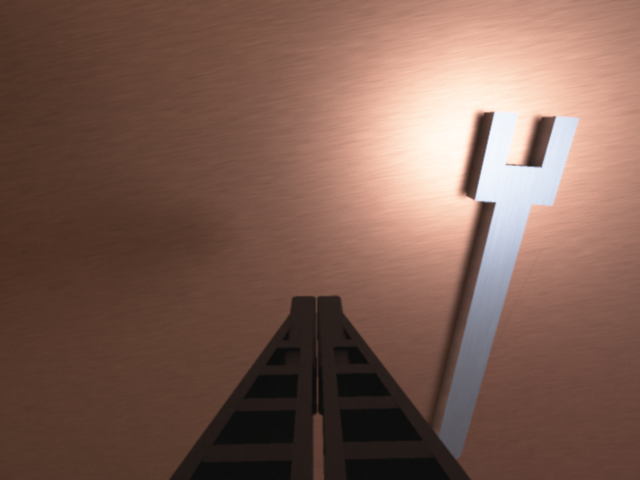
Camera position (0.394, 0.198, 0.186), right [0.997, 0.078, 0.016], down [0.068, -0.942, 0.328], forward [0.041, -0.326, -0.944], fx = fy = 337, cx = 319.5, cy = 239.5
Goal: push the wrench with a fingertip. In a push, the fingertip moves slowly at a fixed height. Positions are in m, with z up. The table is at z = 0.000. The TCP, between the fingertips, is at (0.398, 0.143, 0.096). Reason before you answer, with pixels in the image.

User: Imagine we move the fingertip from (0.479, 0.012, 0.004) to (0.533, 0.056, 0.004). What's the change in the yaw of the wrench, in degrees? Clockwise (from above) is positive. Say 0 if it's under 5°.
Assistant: Center of mass: (483, 298)
Path: (417, 412) to (507, 365)
Looking along the push, its line passes 0.057 m right of the center of mass.
Pushing on the right turns it counterclockwise.
Answer: -23
